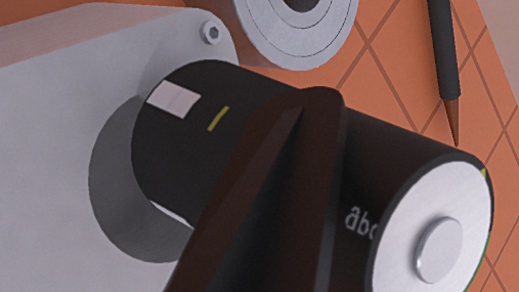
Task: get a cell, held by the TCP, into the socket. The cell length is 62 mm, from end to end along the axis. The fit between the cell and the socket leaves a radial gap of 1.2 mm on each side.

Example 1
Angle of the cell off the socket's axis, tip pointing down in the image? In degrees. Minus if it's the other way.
-10
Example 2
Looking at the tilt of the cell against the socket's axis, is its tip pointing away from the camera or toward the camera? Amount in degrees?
away, 1°
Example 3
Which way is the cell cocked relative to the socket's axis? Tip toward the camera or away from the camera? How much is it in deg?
away, 1°
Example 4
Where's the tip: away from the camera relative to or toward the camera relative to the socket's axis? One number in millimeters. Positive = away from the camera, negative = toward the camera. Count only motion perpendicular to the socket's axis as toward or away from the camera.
4
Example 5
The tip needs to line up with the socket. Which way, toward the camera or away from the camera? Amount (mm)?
toward, 4 mm
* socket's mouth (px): (170, 177)
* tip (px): (205, 141)
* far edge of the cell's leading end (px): (265, 155)
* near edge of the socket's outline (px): (89, 163)
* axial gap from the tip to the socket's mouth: 4 mm
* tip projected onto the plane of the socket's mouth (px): (192, 138)
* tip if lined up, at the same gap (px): (183, 180)
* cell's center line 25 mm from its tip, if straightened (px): (295, 157)
